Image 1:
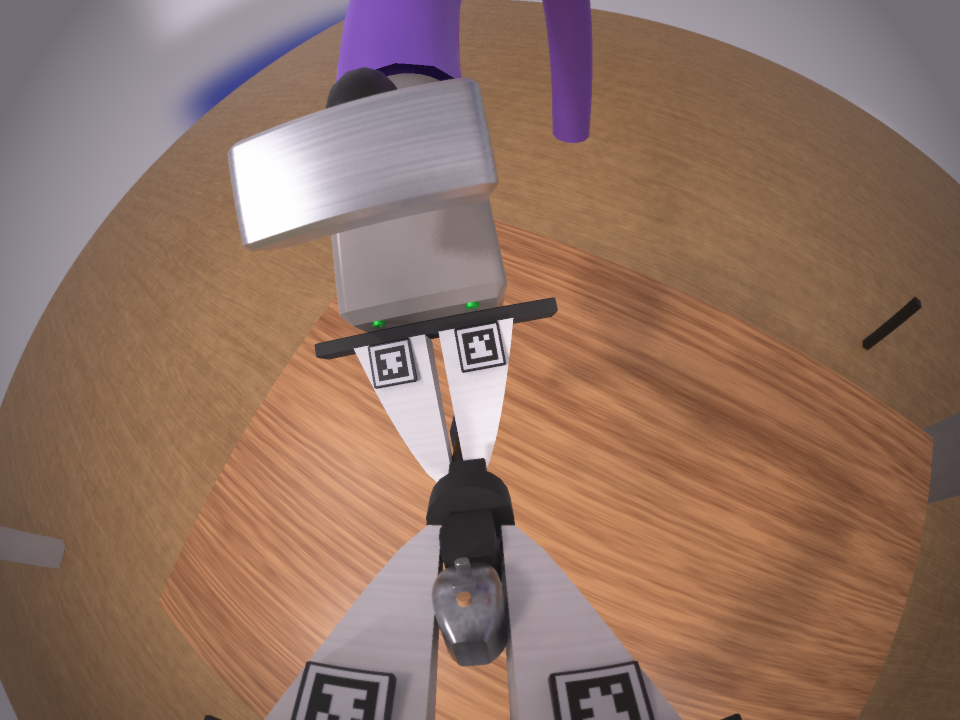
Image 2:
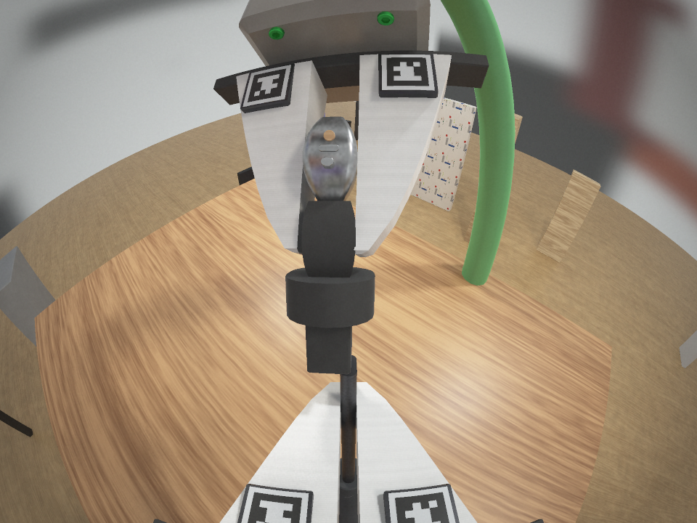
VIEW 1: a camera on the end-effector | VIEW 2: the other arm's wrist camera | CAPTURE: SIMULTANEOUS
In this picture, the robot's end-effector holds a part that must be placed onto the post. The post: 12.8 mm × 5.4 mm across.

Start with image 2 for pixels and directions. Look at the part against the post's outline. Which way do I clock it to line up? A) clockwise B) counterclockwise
B
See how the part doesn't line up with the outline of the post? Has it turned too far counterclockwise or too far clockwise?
clockwise
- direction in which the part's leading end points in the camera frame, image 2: [-0.01, 0.99, 0.13]
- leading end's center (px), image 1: (471, 484)
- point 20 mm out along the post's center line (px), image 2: (348, 309)
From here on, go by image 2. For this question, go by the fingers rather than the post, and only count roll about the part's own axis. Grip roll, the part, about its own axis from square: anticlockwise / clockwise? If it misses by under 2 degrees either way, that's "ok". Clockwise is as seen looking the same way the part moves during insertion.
anticlockwise
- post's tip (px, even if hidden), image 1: (457, 487)
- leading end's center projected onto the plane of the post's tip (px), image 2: (331, 367)
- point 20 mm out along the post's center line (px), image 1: (455, 512)
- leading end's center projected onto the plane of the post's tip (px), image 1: (471, 480)
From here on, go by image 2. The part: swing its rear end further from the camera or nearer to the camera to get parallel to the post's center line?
nearer
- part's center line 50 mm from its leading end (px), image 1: (471, 582)
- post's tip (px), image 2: (348, 364)
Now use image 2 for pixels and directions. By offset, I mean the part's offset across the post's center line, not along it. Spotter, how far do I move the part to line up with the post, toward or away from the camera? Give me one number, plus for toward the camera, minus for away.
-1.6 mm
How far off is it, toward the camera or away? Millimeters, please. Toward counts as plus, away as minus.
+1.6 mm
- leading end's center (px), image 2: (331, 358)
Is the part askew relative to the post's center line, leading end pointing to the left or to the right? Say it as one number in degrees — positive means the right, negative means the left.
-1
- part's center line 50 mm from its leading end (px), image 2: (331, 194)
